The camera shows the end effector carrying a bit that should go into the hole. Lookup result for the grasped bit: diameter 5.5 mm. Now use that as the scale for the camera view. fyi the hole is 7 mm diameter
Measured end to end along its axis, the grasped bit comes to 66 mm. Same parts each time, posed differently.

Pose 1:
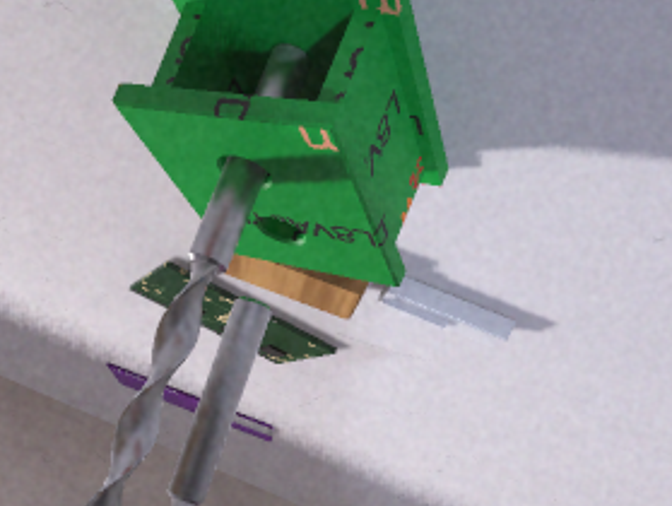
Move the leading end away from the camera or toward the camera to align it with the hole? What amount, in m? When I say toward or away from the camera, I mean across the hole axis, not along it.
away, 0.0036 m

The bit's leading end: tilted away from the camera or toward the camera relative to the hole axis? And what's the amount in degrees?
toward, 4 degrees
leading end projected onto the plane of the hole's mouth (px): (287, 223)

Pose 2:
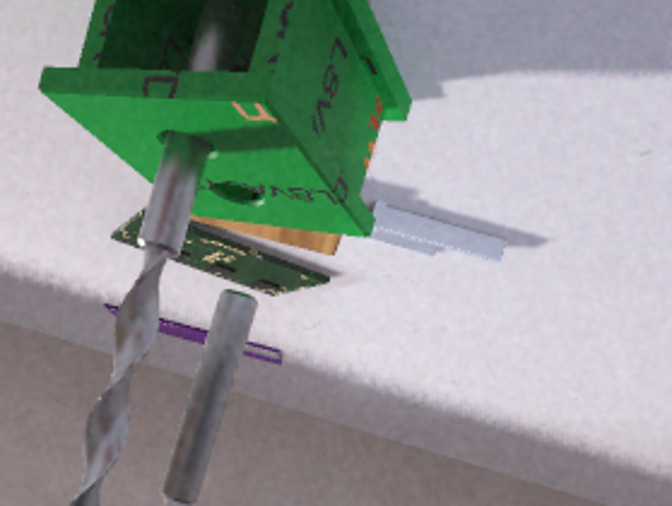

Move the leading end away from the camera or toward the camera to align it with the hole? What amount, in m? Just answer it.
away, 0.0020 m

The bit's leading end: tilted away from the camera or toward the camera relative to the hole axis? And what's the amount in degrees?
toward, 2 degrees
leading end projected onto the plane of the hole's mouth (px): (268, 198)

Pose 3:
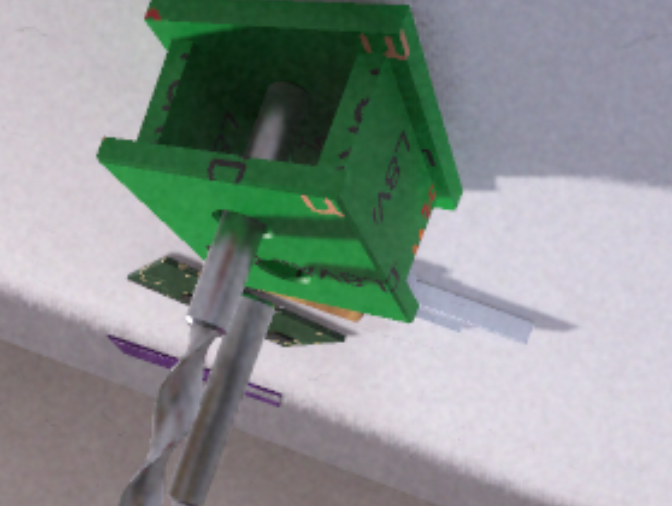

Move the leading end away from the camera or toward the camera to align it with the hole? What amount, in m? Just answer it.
away, 0.0003 m

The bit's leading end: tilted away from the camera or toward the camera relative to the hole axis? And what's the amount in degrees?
toward, 5 degrees
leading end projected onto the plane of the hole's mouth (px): (269, 266)

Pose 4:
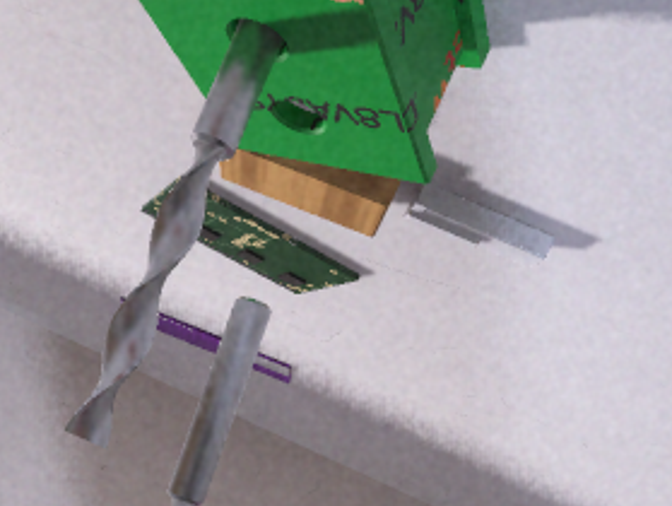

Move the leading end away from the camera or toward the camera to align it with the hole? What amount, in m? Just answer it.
toward, 0.0077 m

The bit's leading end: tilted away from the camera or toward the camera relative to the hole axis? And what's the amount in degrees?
toward, 1 degree
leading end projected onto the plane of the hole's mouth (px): (319, 154)

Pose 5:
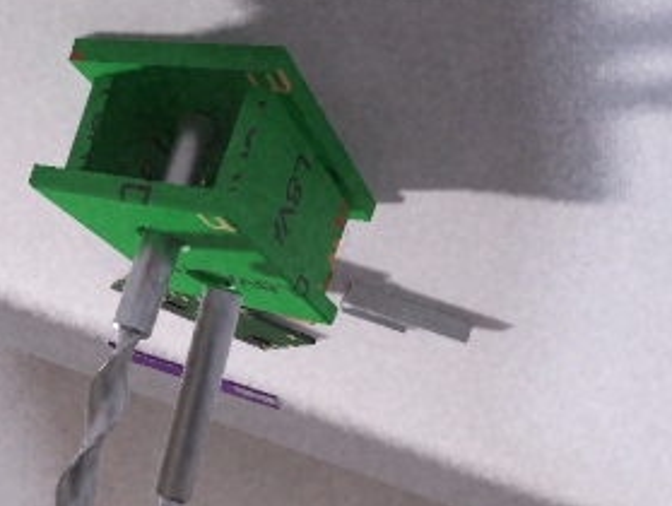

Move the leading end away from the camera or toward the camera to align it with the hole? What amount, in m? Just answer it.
away, 0.0117 m

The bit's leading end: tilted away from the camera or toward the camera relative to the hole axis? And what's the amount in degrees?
toward, 5 degrees
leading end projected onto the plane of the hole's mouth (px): (232, 267)
